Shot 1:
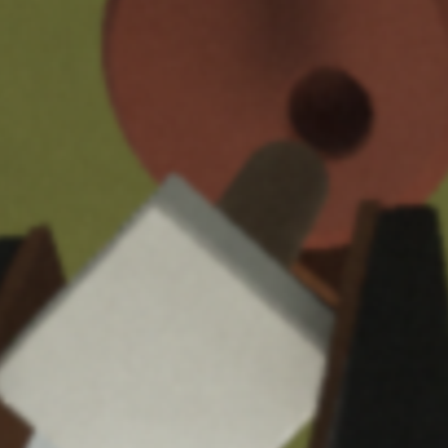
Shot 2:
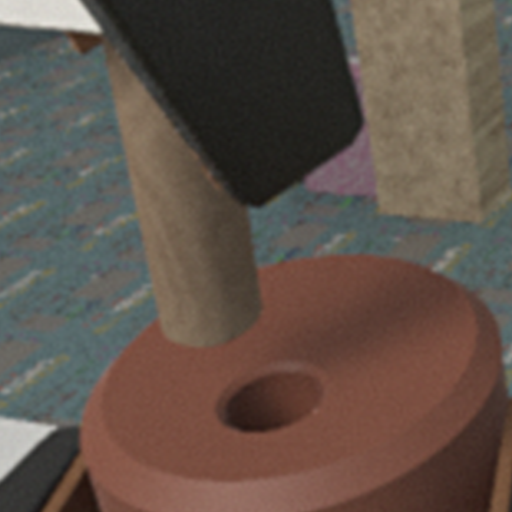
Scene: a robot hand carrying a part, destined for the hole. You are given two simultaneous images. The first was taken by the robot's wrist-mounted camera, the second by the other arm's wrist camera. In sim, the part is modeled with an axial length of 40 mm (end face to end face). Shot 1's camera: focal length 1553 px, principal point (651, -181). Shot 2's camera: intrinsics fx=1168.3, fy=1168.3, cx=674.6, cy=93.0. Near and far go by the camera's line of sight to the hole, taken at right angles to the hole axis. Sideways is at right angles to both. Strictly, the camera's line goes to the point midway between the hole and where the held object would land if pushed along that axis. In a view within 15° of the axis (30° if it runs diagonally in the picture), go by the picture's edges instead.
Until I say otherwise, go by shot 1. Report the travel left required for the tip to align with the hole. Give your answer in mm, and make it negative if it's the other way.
-1

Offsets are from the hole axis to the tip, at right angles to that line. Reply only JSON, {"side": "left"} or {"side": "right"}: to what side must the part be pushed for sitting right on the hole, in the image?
{"side": "right"}

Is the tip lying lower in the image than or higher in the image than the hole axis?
Lower

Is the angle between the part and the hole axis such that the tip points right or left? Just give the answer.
Left

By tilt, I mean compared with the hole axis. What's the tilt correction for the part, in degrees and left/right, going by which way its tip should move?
7.5° right

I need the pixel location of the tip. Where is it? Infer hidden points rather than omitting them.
(287, 179)

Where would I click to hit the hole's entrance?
(327, 112)

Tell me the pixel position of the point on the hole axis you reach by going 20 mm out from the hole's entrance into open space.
(257, 185)

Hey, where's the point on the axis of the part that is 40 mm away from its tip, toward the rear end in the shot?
(166, 376)

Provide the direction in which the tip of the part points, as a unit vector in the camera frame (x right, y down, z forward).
[-0.01, -0.13, 0.99]

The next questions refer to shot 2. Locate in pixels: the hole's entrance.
(272, 395)

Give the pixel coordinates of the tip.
(213, 322)

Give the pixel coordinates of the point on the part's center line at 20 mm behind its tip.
(181, 140)

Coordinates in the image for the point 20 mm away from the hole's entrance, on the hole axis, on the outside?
(232, 219)

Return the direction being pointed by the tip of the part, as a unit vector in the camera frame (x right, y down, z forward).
[-0.06, 0.87, 0.50]

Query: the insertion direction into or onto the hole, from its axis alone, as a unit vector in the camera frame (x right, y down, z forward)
[0.04, 0.91, 0.42]

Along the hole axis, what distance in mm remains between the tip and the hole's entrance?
10 mm

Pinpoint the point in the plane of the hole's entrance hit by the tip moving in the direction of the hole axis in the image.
(234, 407)

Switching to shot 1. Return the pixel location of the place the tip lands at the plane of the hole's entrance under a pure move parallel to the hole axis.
(320, 143)
